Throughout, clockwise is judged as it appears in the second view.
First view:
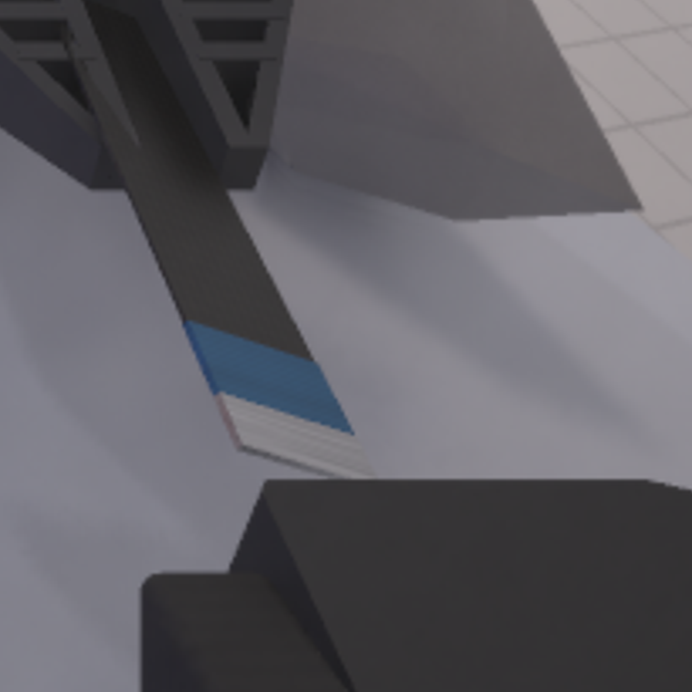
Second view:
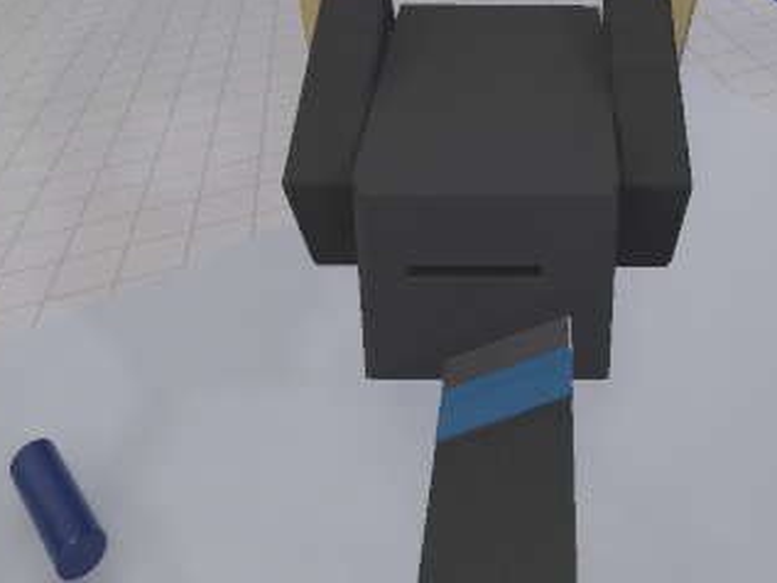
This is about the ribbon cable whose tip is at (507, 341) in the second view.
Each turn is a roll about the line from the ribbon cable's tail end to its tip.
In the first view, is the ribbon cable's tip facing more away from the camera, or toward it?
Toward

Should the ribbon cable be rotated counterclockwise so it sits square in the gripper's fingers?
No

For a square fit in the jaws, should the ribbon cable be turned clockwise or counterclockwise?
Clockwise

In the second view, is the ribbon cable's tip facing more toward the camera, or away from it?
Away
